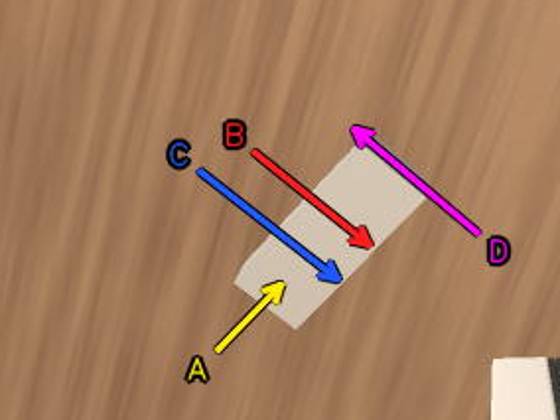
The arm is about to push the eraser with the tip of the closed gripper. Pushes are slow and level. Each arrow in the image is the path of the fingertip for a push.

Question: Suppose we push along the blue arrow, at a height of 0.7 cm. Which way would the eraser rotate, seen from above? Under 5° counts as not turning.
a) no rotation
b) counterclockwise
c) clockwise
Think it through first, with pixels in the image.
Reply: The push goes from [200, 171] to [337, 279].
In the image, it goes mostly right.
The center of mass is at [332, 231].
The push's line passes below the center of mass.
Pushing right, below the center of mass, turns it counterclockwise.
Answer: b
